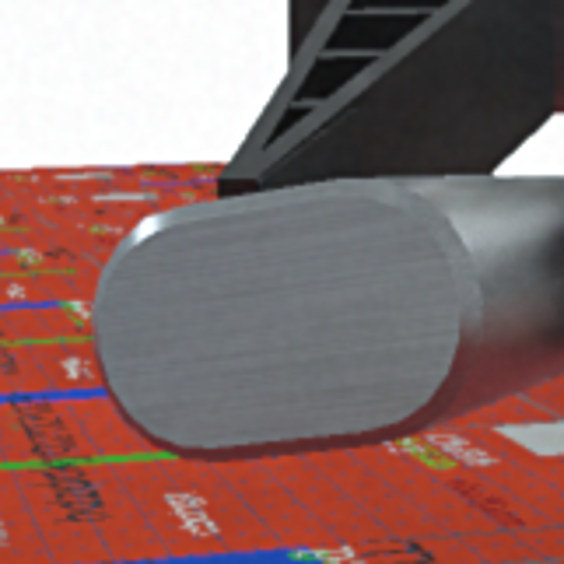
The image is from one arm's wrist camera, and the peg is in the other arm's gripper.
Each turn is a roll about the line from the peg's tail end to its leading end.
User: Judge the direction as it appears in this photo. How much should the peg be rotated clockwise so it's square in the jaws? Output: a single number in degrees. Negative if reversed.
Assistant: 9
